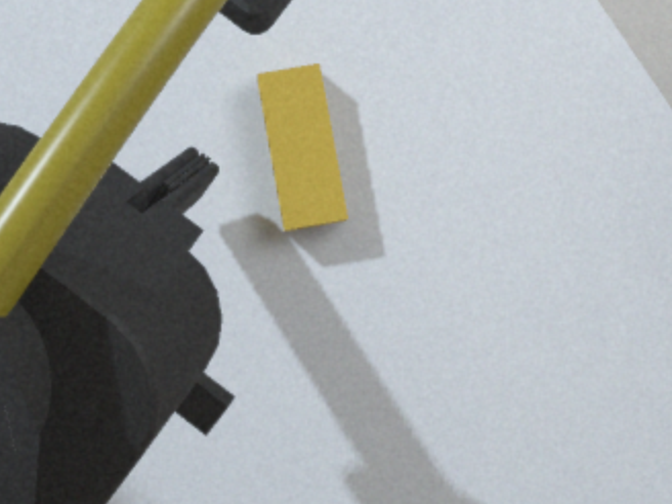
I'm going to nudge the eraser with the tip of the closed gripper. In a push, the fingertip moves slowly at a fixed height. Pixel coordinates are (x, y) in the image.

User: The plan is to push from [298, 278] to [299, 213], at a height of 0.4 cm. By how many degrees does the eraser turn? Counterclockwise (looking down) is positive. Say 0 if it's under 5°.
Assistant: 0
